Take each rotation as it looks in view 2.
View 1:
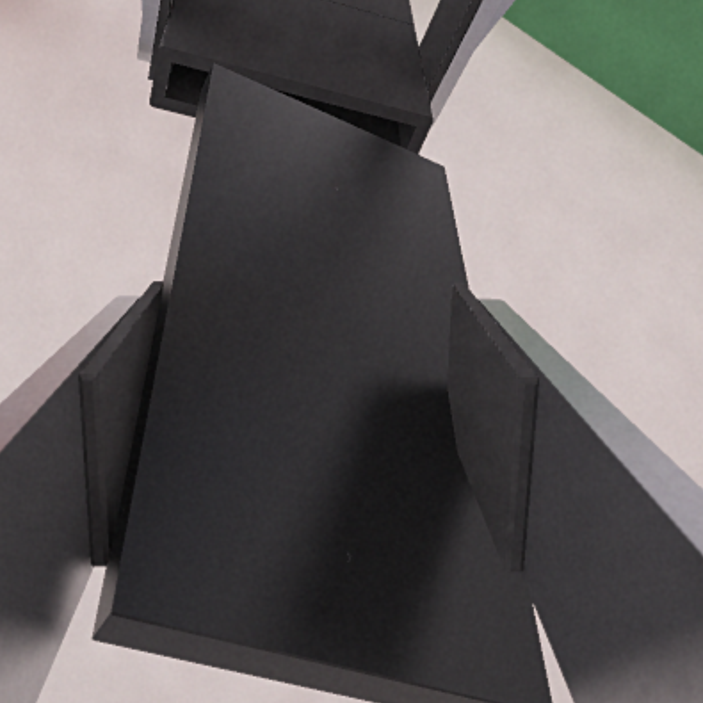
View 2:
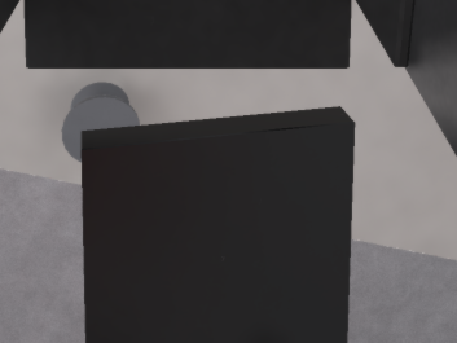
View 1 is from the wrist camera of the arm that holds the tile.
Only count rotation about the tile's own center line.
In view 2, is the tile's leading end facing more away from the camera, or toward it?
toward
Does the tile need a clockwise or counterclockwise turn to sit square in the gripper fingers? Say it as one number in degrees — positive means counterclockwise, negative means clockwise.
-26
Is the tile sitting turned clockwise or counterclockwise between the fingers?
counterclockwise
